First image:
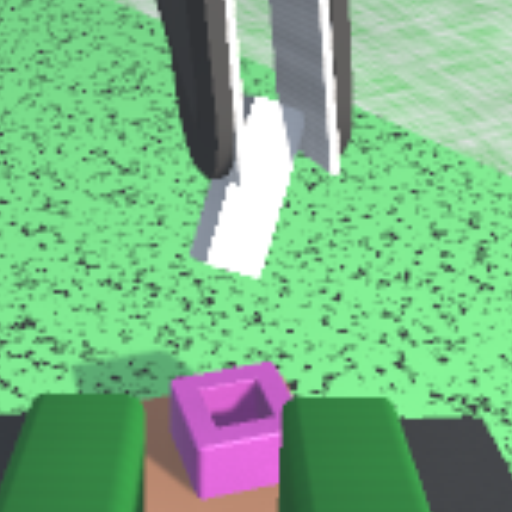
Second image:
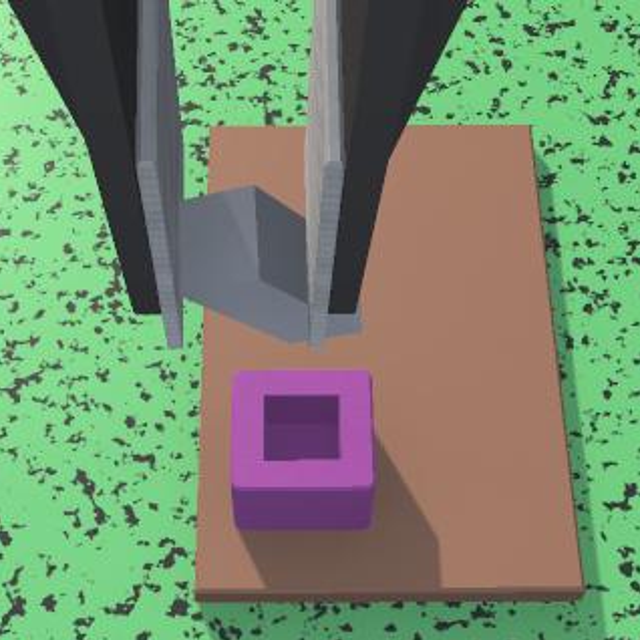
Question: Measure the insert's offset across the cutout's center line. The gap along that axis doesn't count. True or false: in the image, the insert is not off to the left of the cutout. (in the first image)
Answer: False
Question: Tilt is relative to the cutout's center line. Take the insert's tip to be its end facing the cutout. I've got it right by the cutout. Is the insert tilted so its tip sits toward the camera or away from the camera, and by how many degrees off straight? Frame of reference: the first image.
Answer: Tip toward the camera, 30.9°
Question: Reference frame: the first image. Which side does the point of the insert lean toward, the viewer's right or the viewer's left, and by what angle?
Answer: The viewer's left, 16.2°
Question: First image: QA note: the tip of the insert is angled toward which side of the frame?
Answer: Left
